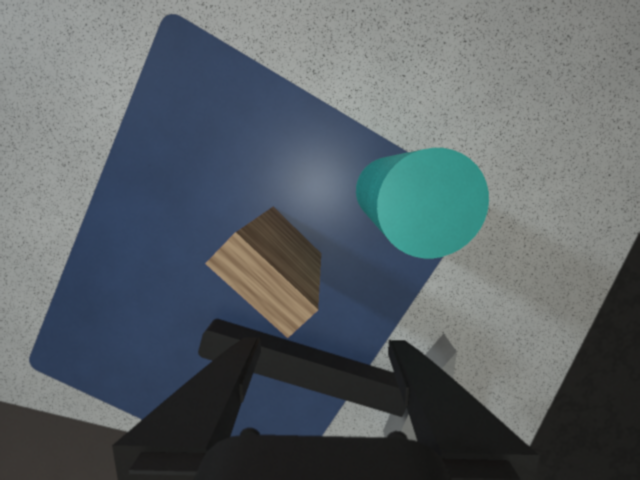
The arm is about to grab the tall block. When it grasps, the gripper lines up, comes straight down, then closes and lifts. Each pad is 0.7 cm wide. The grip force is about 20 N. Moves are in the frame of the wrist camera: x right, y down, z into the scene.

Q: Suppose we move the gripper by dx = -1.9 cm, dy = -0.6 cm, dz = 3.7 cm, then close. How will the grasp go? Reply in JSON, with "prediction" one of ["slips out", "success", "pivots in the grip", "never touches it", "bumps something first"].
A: {"prediction": "slips out"}

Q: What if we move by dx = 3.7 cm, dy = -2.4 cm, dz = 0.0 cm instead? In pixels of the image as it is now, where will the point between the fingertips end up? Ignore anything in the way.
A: (406, 292)

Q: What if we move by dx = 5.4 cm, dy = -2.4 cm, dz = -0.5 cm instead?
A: (450, 293)

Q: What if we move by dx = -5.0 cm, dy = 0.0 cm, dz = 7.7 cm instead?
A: (250, 308)

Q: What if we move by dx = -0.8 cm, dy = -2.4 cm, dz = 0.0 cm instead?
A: (306, 291)

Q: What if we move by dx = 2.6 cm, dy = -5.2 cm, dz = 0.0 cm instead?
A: (383, 230)

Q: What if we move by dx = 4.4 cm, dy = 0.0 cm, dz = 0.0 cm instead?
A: (422, 345)
